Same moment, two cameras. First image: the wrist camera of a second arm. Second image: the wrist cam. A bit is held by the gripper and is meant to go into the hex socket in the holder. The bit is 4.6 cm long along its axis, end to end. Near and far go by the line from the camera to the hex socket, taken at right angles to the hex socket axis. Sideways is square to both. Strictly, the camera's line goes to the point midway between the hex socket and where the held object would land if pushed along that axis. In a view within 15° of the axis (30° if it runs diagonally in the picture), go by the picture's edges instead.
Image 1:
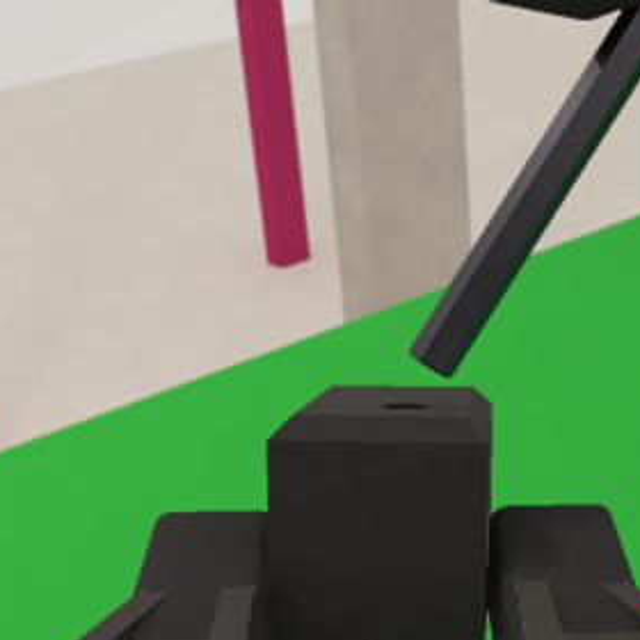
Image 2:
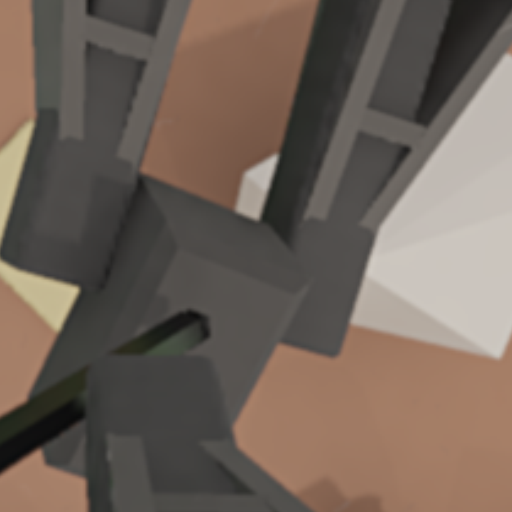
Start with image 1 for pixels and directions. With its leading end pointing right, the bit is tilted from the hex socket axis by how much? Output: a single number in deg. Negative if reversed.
-32
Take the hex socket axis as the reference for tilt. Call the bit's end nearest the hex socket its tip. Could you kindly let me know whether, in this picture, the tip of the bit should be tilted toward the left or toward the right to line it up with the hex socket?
The tip should be tilted toward the right.
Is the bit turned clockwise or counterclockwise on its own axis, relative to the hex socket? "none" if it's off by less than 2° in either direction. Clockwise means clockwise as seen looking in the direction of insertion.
Counterclockwise
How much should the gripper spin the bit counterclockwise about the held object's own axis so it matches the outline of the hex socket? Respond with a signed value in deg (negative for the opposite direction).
-5
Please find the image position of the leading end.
x=428, y=366
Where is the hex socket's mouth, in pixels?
x=406, y=406
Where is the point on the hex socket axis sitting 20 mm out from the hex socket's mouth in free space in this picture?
x=409, y=110
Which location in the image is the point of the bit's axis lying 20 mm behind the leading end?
x=588, y=113
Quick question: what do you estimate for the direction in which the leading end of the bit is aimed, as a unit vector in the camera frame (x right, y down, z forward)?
[-0.53, 0.83, 0.17]
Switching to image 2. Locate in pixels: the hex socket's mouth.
x=190, y=329
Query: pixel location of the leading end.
x=184, y=330
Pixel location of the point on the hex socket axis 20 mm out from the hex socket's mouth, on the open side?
x=246, y=432
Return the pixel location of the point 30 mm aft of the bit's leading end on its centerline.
x=50, y=414
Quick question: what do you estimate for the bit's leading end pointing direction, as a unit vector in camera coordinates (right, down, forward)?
[0.37, -0.21, 0.90]
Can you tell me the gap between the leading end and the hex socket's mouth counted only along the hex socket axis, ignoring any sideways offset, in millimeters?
3 mm
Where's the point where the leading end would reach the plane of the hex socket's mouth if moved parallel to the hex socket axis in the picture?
x=178, y=317
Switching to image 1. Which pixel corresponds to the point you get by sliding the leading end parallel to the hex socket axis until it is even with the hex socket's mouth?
x=428, y=407
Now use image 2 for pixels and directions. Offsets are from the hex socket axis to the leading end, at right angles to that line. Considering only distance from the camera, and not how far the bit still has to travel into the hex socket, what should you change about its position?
Move it farther from the camera
